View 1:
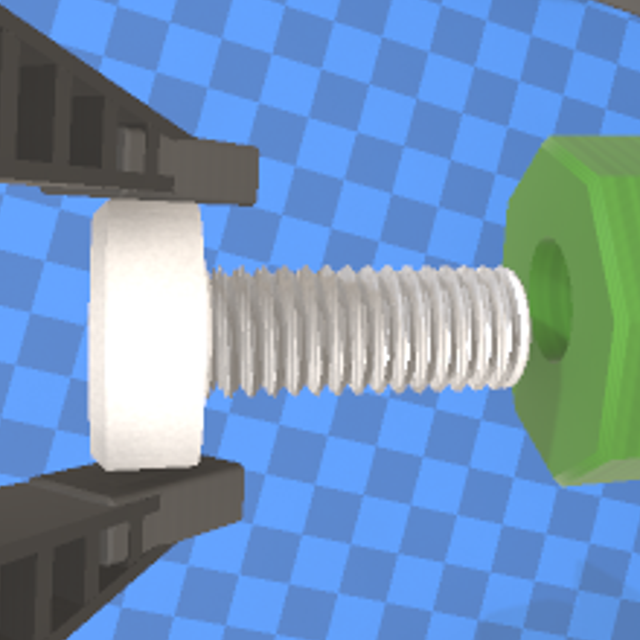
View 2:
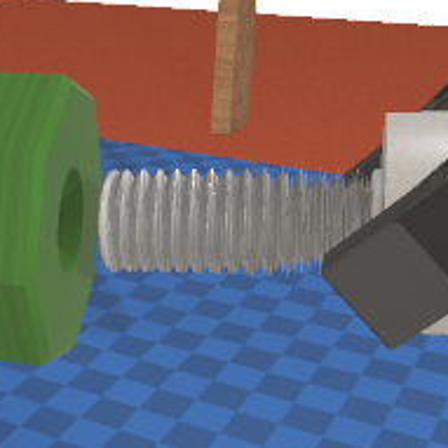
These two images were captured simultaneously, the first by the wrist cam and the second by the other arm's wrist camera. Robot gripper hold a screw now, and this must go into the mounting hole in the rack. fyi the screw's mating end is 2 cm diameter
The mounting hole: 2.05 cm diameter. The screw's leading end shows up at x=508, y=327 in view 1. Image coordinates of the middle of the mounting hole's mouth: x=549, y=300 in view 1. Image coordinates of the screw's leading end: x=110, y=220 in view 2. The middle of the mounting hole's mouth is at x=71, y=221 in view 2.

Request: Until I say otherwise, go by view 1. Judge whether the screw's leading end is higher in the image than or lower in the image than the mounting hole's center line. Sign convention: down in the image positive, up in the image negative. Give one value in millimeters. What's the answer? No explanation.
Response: 4
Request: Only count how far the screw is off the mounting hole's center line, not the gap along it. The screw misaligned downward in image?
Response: Yes
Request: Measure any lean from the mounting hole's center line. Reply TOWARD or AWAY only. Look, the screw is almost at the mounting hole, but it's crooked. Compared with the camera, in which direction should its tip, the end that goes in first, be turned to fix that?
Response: TOWARD
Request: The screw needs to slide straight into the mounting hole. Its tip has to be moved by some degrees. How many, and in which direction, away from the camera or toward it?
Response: 5 degrees, toward the camera.
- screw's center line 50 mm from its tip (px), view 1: x=187, y=332
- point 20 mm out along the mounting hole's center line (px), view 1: x=428, y=306
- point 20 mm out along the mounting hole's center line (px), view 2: x=176, y=229
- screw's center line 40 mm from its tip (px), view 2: x=327, y=223
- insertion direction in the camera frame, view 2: [-0.96, -0.10, 0.25]
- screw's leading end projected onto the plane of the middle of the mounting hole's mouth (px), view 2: x=76, y=218
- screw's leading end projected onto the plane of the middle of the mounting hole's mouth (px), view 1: x=548, y=325
